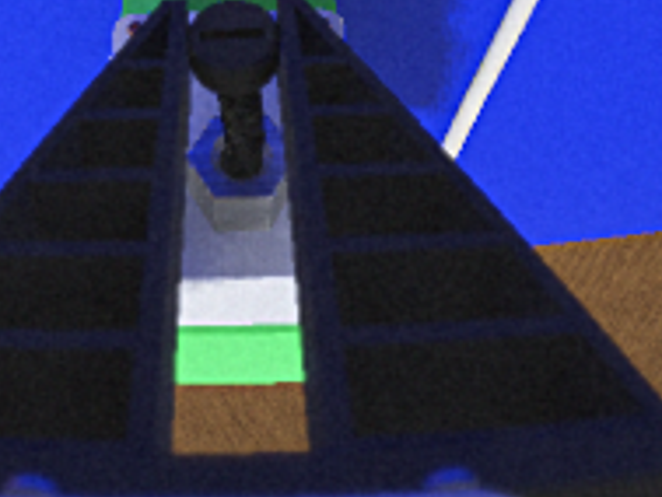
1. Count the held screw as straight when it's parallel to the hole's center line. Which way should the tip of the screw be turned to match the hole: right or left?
Left
